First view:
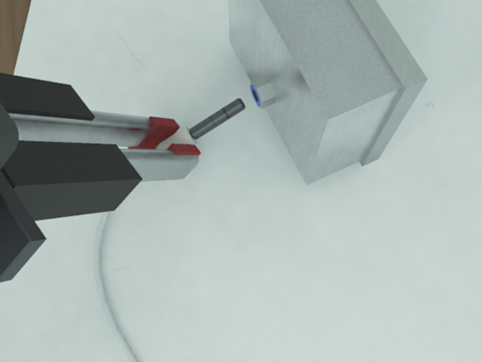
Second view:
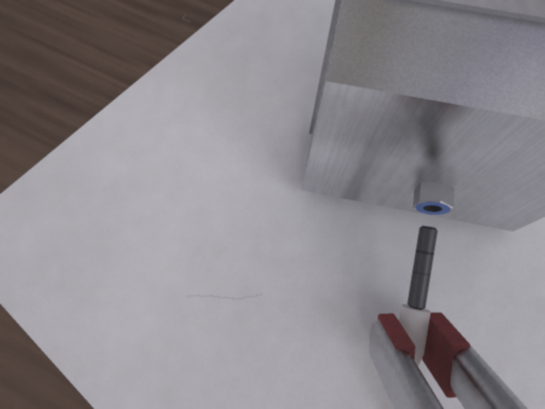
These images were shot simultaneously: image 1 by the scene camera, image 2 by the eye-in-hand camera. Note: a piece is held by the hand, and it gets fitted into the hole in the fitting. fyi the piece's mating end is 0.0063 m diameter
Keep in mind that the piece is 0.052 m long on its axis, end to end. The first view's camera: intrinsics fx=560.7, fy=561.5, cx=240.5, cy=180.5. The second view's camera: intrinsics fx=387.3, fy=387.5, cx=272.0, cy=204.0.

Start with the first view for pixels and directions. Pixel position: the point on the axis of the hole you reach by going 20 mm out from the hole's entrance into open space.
x=217, y=111
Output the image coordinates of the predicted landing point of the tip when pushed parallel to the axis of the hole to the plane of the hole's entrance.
x=255, y=97
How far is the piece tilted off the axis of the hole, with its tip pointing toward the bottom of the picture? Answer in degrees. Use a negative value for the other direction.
-10
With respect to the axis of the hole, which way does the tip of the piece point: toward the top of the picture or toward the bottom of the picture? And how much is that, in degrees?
up, 10 degrees
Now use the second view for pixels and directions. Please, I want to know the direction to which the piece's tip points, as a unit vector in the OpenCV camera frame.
[0.17, -0.99, 0.02]
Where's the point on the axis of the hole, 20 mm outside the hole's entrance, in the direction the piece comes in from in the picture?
x=429, y=261
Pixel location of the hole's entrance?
x=432, y=208
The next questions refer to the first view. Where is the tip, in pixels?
x=243, y=102
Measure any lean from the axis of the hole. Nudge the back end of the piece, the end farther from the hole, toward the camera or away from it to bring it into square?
Toward the camera
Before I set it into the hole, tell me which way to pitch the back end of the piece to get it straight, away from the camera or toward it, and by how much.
Toward the camera by 17°
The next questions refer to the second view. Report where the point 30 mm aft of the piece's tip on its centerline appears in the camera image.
x=415, y=308
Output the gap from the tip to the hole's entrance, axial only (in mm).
6.4 mm
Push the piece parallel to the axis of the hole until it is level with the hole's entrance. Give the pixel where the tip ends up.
x=430, y=210
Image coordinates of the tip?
x=428, y=226
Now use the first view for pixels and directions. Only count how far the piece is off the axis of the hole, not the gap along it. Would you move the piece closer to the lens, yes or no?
Yes
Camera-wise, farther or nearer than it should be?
Farther
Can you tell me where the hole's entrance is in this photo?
x=255, y=95
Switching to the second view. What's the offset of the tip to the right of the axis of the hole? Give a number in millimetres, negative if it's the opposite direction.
-0.8
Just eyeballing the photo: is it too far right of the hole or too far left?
It's too far left.
